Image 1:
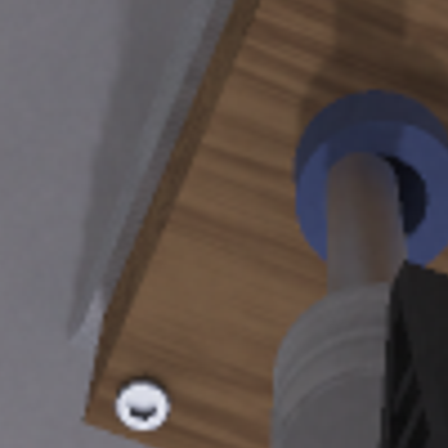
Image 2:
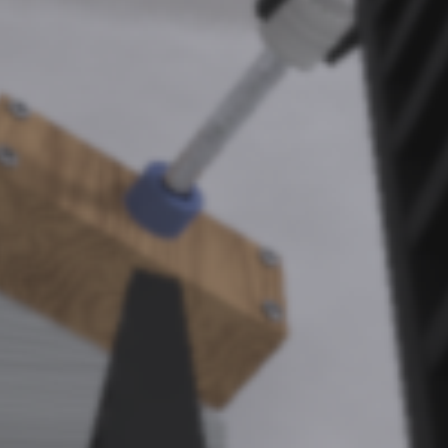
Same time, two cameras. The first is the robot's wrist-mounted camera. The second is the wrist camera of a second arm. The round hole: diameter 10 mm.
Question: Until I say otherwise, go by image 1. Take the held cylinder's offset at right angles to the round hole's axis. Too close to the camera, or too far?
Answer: Too close.
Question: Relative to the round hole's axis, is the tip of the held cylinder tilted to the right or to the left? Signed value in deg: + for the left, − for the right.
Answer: -1
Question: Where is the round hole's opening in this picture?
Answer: (379, 201)
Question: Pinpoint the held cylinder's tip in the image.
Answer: (361, 186)
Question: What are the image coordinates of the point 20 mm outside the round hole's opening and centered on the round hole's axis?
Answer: (393, 275)
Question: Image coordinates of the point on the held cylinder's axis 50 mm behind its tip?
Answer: (379, 399)
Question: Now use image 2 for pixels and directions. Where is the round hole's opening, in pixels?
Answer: (175, 185)
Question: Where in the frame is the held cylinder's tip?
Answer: (176, 182)
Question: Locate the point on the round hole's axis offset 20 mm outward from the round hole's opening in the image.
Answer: (221, 129)
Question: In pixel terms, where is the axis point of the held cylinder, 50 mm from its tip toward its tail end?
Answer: (295, 35)
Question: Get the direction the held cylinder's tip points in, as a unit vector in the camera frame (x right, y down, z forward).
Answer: [-0.56, 0.73, 0.40]
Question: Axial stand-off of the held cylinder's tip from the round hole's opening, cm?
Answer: 0.26 cm
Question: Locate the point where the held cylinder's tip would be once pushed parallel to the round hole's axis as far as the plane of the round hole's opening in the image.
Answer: (170, 189)
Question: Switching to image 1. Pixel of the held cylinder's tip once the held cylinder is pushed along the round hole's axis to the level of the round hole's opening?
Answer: (359, 178)
